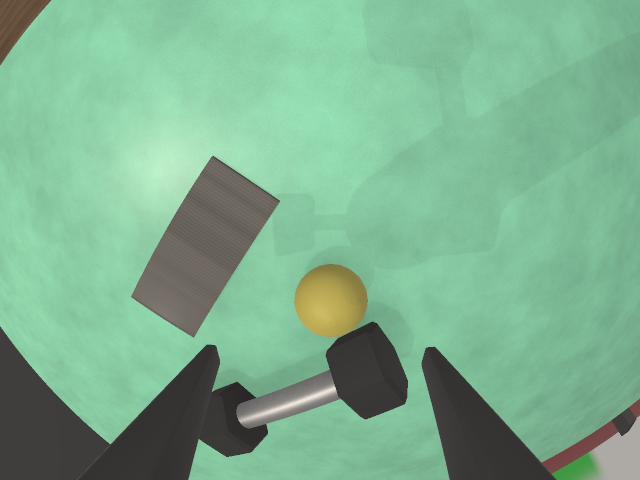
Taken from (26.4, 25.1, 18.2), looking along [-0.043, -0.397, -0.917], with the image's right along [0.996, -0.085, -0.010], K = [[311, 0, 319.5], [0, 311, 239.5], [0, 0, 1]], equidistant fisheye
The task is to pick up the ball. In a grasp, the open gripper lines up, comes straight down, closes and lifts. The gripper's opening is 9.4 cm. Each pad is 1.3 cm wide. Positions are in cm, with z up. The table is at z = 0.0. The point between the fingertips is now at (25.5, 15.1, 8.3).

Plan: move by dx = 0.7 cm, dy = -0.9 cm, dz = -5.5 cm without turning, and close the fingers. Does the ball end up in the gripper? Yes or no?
Yes

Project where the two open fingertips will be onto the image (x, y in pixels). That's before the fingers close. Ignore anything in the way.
(257, 302) and (410, 302)
